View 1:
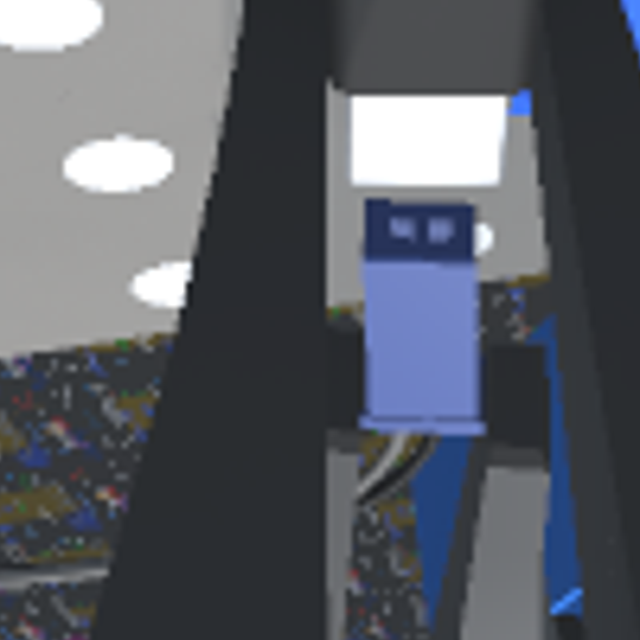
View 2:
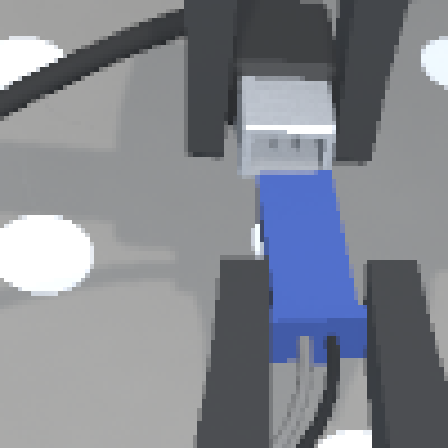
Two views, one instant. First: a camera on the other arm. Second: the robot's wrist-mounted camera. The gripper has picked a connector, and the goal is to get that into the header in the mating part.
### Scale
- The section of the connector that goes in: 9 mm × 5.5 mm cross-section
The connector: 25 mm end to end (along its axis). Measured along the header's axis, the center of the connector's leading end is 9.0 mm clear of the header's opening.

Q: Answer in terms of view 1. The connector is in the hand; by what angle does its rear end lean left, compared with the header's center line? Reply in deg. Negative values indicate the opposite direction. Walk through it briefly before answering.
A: Tip at [420, 229]
20 mm back along its center line: [423, 367]
If it were straight, that would be at [413, 367]
The difference has a component of 9.7 px right
At about 11.75 px/mm, that's 9.7 / 11.75 = 0.8 mm
Its rear end leans asin(0.8 / 20) = 2° that way, so its tip points left
Answer: -2
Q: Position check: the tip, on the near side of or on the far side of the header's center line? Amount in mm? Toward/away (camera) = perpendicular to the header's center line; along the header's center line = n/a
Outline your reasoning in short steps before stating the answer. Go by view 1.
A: View 1: tip at [420, 229], header at [422, 138]
View 2: tip at [293, 188], header at [287, 155]
Let g be the gap along the axis, d the offset away from view 1's camera, and s the offset to the right in view 1
s ≈ 0.2 mm
In view 1 it looks 6.9 mm out along the axis: 0.59 g - 0.81 d = 6.9
In view 2 it looks 4.0 mm out along the axis: 0.62 g + 0.78 d + 0.07 s = 4.0
Solving: g = 8.9 mm, d = -2.0 mm
Answer: 2.0 mm to the near side
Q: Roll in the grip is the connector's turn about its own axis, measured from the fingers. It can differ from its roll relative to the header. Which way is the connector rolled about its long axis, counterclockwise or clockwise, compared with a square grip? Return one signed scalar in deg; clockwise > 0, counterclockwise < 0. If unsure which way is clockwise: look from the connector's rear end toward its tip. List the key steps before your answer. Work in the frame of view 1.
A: Across its tip, its midline runs from [363, 227] to [477, 231]
Square in the fingers, that would run from [363, 227] to [477, 231]
So it's rolled about 0°
Answer: 0
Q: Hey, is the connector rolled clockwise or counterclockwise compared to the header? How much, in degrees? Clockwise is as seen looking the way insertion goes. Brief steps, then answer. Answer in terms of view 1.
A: Across its tip, its midline runs from [363, 227] to [477, 231]
Matched to the header, that would run from [363, 230] to [477, 228]
So it's rolled about 4° counterclockwise
Answer: 4° counterclockwise
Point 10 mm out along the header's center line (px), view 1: [418, 214]
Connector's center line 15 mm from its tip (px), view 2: [307, 274]
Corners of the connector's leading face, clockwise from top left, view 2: [256, 172], [330, 169], [329, 204], [256, 207]
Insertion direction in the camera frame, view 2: [-0.02, -0.50, 0.87]
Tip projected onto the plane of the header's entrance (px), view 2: [288, 142]
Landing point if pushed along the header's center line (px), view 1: [423, 160]
